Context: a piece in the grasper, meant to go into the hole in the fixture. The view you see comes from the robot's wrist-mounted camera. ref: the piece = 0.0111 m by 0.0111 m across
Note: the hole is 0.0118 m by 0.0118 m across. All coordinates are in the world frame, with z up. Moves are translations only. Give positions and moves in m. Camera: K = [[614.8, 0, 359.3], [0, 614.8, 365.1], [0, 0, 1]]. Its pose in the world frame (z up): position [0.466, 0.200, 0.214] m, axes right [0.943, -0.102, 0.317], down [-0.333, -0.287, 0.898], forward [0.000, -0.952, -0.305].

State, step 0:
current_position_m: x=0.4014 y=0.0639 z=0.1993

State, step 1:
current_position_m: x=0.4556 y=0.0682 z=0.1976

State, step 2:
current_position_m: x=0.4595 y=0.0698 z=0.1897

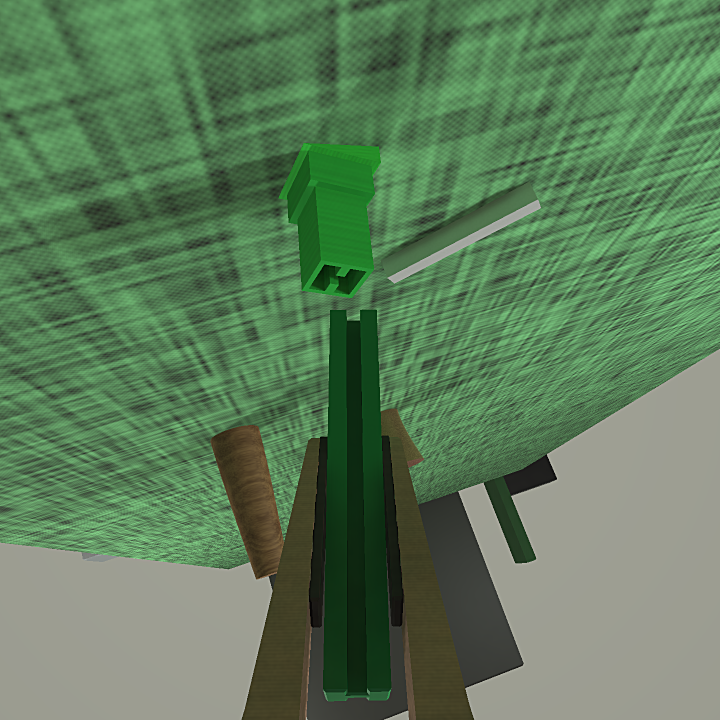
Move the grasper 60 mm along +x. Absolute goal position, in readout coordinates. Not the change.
x=0.5195 y=0.0698 z=0.1897
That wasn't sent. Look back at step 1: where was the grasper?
x=0.4556 y=0.0682 z=0.1976
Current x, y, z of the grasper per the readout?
x=0.4595 y=0.0698 z=0.1897
